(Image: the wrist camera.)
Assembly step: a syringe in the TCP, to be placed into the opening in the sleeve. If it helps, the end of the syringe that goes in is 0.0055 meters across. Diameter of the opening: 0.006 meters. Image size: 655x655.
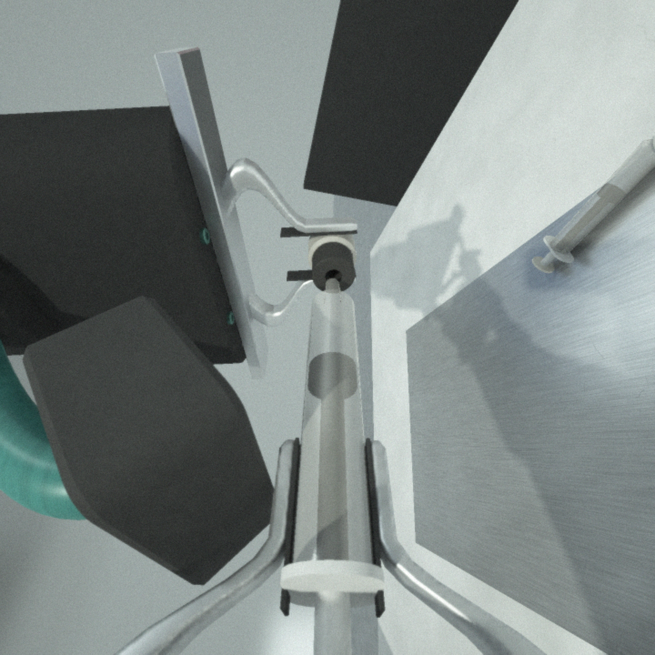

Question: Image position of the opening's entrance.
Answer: (333, 276)
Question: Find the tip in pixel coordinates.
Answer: (332, 283)
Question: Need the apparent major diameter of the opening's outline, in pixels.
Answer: 17 px
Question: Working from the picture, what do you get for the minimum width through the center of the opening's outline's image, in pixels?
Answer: 14 px
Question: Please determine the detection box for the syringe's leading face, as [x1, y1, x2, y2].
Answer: [326, 278, 338, 288]
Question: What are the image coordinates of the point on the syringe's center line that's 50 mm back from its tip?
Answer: (332, 408)
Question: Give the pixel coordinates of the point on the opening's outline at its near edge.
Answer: (333, 269)
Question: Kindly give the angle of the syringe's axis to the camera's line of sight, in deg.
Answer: 35 deg
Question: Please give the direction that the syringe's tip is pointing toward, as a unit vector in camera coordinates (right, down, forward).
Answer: [0.01, -0.68, 0.73]
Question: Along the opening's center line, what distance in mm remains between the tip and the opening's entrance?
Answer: 1.9 mm
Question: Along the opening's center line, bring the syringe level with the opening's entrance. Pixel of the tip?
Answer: (332, 280)
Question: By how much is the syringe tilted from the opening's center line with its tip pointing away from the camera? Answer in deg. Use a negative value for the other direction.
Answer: 0
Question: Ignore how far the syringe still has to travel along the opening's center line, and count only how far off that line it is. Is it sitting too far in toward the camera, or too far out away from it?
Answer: Too far out away from it
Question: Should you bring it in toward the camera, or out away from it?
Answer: In toward the camera
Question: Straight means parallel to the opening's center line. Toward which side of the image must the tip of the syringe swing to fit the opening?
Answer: Left
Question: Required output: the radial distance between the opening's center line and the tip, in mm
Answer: 1.6 mm
